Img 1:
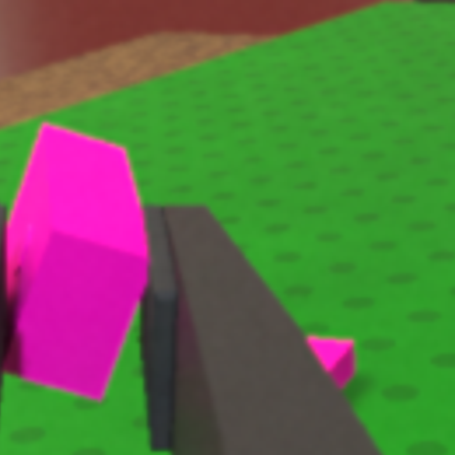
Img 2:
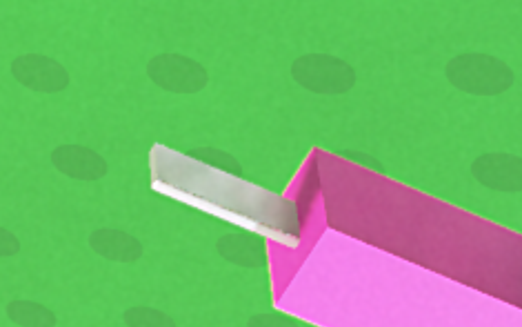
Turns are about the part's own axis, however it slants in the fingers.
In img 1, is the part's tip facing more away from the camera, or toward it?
Away
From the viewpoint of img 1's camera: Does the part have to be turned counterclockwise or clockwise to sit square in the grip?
Counterclockwise
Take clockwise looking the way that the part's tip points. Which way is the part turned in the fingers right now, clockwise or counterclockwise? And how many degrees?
Clockwise, 18°
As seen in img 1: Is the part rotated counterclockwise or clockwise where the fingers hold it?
Clockwise
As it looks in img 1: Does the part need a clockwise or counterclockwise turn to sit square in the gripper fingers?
Counterclockwise
